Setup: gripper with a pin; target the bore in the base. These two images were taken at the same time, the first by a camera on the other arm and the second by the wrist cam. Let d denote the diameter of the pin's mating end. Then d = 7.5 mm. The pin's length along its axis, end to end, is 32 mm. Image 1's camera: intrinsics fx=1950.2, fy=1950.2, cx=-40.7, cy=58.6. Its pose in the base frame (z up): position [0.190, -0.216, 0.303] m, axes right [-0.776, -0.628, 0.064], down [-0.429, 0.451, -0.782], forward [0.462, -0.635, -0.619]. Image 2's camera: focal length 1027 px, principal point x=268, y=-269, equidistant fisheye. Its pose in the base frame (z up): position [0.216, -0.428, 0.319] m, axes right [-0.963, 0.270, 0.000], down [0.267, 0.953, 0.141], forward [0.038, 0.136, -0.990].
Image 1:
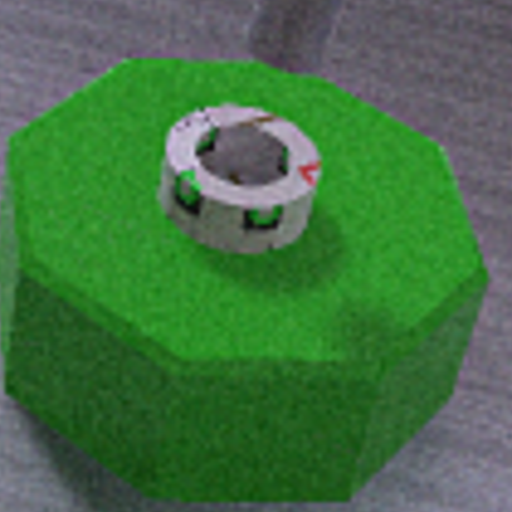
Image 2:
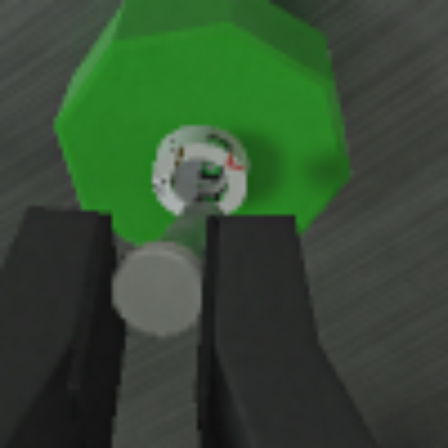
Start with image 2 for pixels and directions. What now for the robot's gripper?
Swing the pin's tail end 8° right and 20° to the far side, pivoting on its tip. Move the pin 1.2 mm left and 0.9 mm to the far side. Then push it straight in.
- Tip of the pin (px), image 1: x=280, y=56
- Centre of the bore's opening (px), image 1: x=243, y=154
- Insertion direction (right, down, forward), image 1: [-0.06, 0.78, 0.62]
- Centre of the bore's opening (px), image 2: x=199, y=183
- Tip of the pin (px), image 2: x=203, y=224
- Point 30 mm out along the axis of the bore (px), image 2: x=186, y=305
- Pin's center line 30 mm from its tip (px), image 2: x=160, y=289
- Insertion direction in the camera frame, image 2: [0.00, -0.14, 0.99]
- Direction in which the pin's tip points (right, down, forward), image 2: [0.10, 0.21, 0.97]
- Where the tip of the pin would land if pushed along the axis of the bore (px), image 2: x=207, y=179
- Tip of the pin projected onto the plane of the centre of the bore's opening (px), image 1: x=258, y=159
